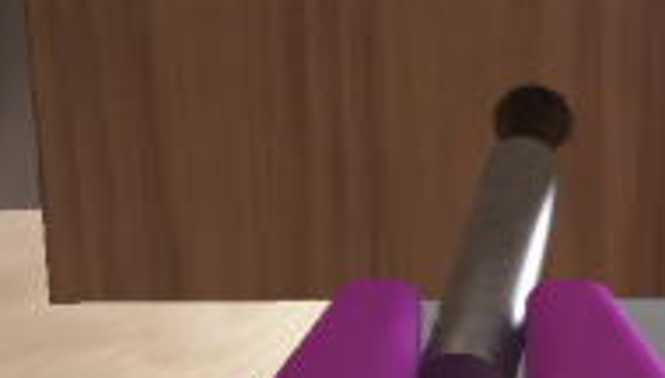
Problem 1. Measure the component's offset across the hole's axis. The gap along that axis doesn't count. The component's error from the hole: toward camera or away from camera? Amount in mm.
Toward camera, 2 mm.
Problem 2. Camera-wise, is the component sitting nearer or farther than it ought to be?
nearer
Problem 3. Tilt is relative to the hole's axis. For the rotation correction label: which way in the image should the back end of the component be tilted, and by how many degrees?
Right, 7°
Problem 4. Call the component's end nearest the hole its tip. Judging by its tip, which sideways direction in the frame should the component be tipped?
Left
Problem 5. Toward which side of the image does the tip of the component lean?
Right
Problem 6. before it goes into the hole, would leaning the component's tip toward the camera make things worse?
no
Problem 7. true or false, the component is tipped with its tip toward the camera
false
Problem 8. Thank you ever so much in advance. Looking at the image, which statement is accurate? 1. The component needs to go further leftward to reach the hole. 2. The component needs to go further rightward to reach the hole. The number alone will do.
2
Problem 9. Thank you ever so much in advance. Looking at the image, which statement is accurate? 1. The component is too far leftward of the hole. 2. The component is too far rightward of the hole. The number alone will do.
1
